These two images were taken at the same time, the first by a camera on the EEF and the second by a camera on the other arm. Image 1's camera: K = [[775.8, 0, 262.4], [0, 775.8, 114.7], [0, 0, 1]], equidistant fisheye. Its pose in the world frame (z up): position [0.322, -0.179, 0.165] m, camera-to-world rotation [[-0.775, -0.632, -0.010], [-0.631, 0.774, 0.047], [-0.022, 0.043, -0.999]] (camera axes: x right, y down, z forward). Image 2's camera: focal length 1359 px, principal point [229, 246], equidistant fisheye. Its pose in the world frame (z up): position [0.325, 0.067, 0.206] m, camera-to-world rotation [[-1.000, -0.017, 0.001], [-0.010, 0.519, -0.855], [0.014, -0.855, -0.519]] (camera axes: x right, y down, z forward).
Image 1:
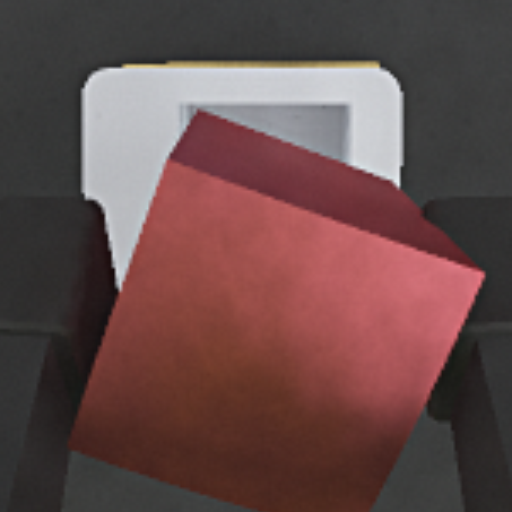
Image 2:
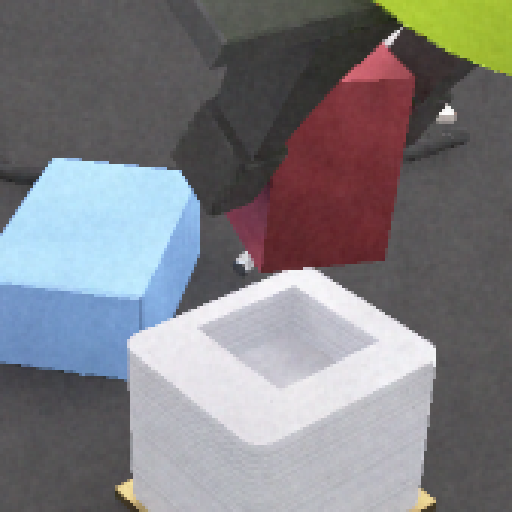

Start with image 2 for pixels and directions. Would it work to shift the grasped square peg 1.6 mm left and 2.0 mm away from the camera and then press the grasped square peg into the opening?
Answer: No. Tilt the grasped square peg's tail end 4° left, pivoting on its tip. Twist it 21° counterclockwise, as seen from its tail end. Then make that move, and push it straight in.
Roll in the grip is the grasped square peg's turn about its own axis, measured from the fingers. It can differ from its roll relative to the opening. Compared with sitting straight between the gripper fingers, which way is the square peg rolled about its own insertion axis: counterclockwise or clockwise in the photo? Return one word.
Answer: clockwise
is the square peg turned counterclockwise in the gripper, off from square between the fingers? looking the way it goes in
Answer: no
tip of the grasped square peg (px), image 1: [259, 240]
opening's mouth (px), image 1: [264, 190]
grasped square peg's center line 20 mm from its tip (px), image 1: [263, 291]
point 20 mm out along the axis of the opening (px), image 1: [261, 211]
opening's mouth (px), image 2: [287, 334]
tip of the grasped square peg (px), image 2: [300, 231]
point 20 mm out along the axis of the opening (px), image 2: [291, 252]
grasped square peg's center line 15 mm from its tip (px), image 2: [309, 164]
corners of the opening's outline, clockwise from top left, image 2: [196, 327], [294, 284], [379, 341], [280, 390]
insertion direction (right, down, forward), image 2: [-0.01, 0.85, 0.52]
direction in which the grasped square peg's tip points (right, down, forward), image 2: [-0.09, 0.84, 0.53]
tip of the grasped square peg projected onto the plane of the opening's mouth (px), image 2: [295, 340]
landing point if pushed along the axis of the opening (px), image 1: [263, 206]
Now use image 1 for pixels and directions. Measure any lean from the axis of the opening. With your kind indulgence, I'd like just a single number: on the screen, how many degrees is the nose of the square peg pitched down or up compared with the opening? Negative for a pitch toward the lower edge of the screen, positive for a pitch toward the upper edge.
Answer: +3°
